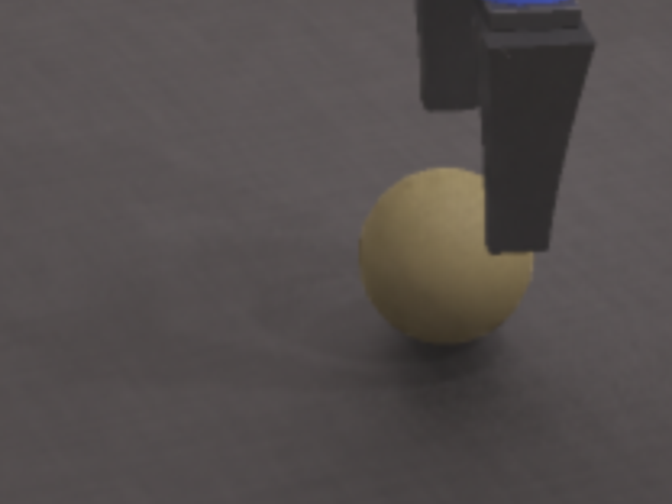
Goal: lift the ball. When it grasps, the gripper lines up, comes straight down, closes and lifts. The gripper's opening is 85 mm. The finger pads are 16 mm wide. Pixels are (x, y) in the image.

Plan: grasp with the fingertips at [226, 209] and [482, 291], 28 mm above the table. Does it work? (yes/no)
no
